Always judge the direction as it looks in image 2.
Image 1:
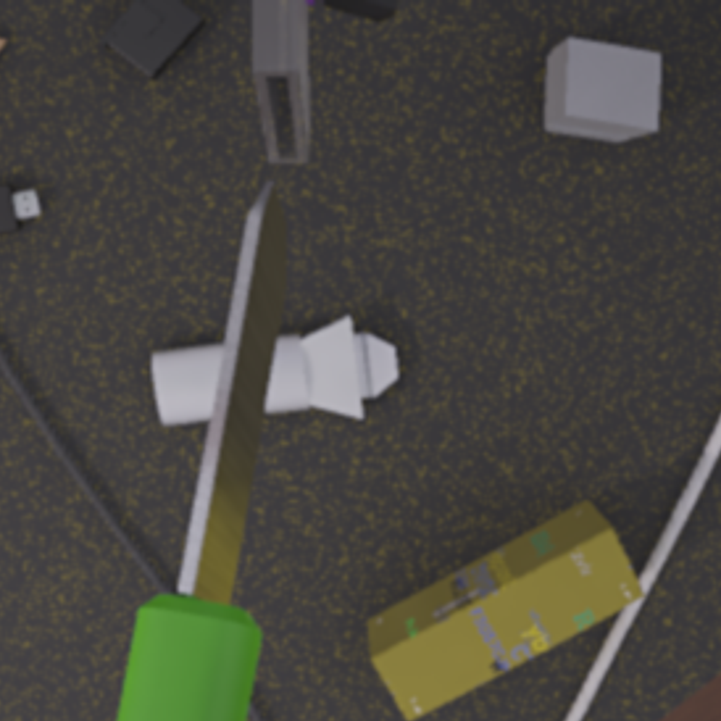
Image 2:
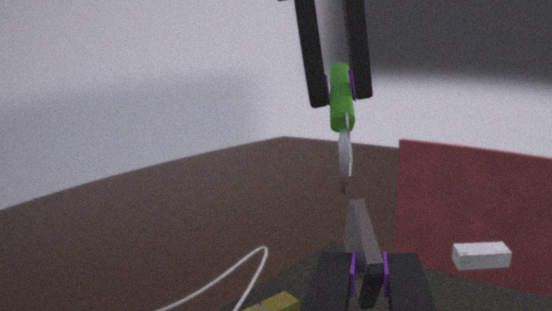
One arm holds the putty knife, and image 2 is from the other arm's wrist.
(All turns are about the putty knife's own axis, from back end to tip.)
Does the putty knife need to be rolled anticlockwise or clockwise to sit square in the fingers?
Anticlockwise
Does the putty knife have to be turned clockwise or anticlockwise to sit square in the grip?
Anticlockwise
